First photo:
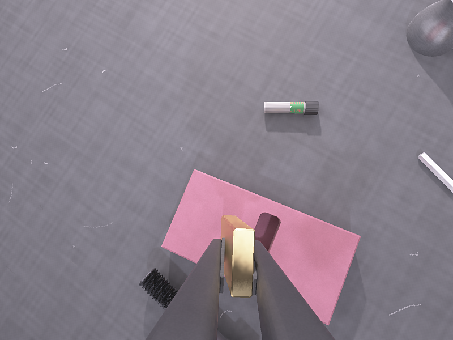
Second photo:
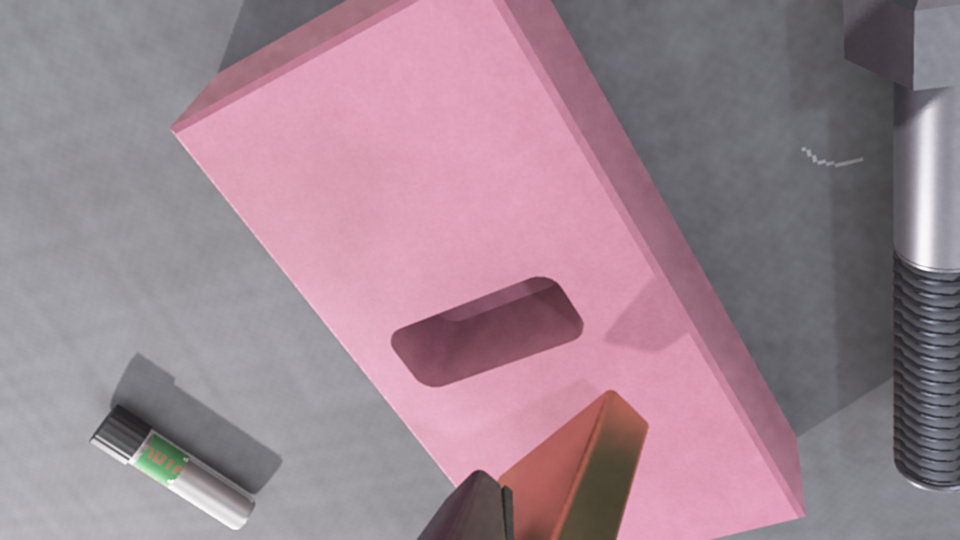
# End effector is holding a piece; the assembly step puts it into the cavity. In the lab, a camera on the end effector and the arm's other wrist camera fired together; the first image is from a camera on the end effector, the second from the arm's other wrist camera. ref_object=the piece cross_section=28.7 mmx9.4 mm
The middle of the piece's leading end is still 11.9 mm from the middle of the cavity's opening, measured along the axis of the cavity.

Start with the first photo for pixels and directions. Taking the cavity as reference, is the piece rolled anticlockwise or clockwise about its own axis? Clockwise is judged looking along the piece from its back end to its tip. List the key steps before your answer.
Across its tip, its midline runs from [221, 238] to [234, 238]
Matched to the cavity, that would run from [221, 235] to [233, 240]
So it's rolled about 20° anticlockwise
Answer: Anticlockwise
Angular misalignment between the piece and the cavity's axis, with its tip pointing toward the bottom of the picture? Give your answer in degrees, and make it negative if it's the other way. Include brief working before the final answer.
Tip at [227, 238]
50 mm back along its center line: [240, 259]
If it were straight, that would be at [214, 247]
The difference has a component of 11.3 px toward the bottom of the picture
At about 2.3 px/mm, that's 11.3 / 2.3 = 4.9 mm
Its back end leans asin(4.9 / 50) = 6° that way, so its tip points toward the top of the picture
Answer: -6
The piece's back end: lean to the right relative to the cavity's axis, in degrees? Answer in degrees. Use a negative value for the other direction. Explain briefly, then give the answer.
Tip at [227, 238]
50 mm back along its center line: [240, 259]
If it were straight, that would be at [214, 247]
The difference has a component of 25.8 px to the right
At about 2.22 px/mm, that's 25.8 / 2.22 = 11.6 mm
Its back end leans asin(11.6 / 50) = 13° that way, so its tip points to the left
Answer: 13
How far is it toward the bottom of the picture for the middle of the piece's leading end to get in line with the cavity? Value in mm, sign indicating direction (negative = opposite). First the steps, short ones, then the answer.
Tip at [227, 238], cavity at [262, 238]
Gap along the axis ≈ 11.9 mm
Pushed straight in, it lands at [230, 236]
Its miss has a component of 1.5 px toward the top of the picture
Scale that way ≈ 1.55 px/mm
Offset = 1.5 / 1.55 = 1.0 mm
Answer: 1.0
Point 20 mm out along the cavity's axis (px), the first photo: [262, 241]
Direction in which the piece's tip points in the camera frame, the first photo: [-0.10, 0.05, 0.99]
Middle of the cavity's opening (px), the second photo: [484, 334]
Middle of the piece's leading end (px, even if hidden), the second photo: [571, 452]
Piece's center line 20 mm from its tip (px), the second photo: [543, 522]
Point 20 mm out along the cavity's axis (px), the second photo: [463, 415]
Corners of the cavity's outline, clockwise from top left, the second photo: [381, 335], [550, 269], [592, 334], [426, 392]
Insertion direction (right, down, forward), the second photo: [0.17, -0.58, 0.80]
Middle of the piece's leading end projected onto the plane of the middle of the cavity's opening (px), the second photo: [578, 403]
